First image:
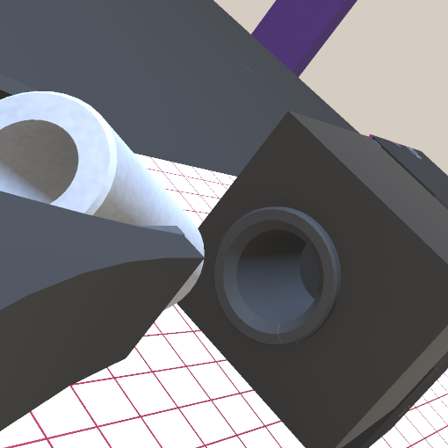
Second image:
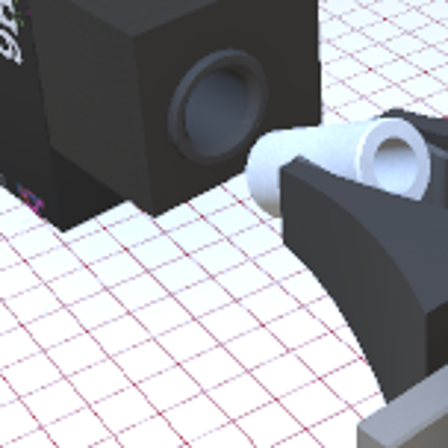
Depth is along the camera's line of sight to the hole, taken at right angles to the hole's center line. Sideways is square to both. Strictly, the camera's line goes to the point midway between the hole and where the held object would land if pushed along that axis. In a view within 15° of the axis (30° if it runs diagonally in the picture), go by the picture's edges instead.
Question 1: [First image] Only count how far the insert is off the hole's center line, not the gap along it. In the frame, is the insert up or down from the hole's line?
It's up from the line in the frame.

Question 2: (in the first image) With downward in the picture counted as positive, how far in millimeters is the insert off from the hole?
-4.5 mm

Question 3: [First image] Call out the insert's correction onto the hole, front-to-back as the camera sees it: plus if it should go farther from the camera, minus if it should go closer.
-4.0 mm

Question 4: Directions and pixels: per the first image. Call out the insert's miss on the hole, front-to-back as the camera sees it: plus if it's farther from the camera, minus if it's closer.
+4.0 mm

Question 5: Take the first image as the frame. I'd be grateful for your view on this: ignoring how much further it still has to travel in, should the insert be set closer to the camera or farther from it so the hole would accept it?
closer

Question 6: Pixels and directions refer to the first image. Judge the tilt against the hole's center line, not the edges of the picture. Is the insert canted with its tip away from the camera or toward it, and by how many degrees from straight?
Tip away from the camera, 23°

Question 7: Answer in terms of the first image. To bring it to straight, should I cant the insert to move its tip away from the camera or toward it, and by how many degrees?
Tip toward the camera, 23°

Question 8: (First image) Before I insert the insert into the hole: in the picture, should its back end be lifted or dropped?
Dropped

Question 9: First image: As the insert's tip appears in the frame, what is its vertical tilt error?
Tip tilted down
